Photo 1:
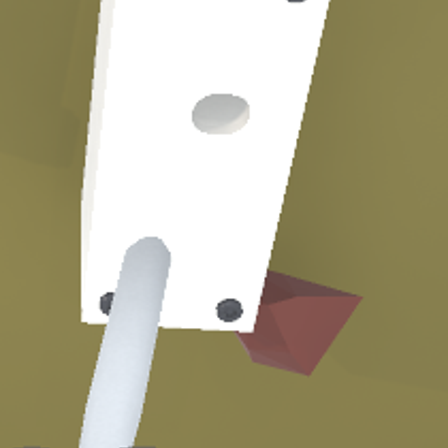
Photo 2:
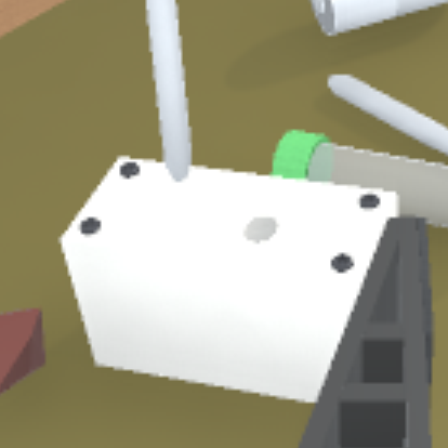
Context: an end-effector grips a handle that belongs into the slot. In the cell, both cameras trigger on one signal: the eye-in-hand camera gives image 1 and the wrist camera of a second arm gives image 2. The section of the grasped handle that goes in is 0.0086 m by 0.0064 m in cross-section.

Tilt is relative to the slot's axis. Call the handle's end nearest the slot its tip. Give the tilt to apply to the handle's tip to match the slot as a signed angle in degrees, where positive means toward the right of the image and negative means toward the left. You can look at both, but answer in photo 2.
+4.1°

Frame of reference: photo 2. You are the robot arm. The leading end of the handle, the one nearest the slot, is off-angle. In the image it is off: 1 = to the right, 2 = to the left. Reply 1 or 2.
2

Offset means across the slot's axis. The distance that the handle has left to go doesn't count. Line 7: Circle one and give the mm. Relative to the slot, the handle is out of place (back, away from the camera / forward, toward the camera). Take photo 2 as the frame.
Back, away from the camera, 19.6 mm

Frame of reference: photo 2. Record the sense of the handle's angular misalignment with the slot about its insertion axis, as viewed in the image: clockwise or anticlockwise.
anticlockwise

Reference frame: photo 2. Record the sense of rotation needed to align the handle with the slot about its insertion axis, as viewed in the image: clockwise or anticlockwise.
clockwise

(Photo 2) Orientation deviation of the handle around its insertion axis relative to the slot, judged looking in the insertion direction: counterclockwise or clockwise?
counterclockwise

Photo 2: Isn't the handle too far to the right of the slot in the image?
No

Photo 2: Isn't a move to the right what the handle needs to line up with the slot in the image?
Yes

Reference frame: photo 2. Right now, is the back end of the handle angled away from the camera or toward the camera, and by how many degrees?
Away from the camera, 8.8 degrees

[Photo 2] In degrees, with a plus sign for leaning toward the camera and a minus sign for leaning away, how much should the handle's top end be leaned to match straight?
+8.8°
